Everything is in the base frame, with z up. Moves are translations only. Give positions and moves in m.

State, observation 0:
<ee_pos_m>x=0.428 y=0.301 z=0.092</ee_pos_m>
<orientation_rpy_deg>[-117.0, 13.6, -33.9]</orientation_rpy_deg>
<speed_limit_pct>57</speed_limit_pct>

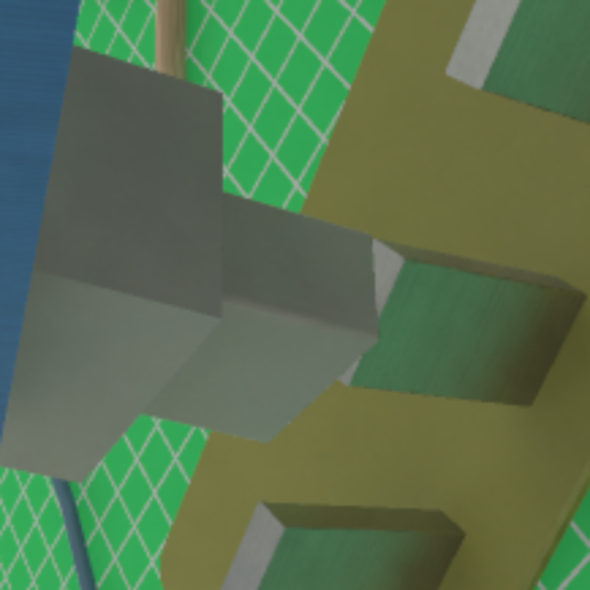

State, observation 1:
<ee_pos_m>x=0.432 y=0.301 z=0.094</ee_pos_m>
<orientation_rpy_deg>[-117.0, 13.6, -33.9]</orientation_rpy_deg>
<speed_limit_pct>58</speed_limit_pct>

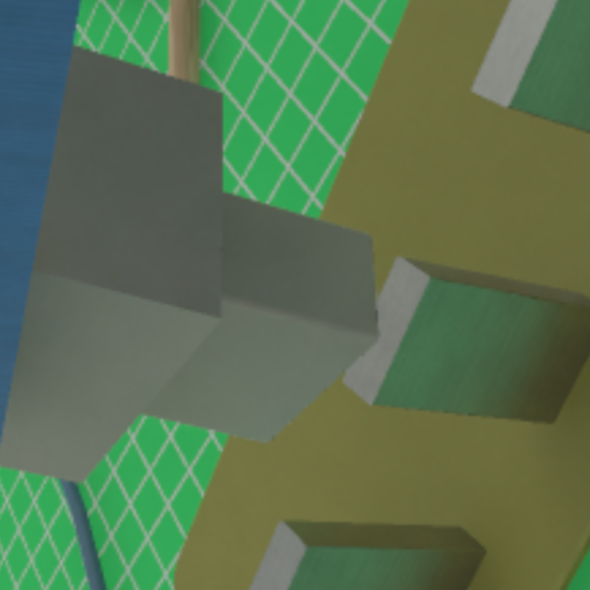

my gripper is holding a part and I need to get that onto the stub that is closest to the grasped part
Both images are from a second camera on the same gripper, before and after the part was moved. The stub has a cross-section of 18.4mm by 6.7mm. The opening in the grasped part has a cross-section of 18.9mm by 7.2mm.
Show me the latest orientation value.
[-117.0, 13.6, -33.9]
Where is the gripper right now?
x=0.432 y=0.301 z=0.094
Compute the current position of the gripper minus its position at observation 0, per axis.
x=0.004 y=0.000 z=0.002
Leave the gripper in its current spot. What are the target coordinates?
x=0.432 y=0.301 z=0.094
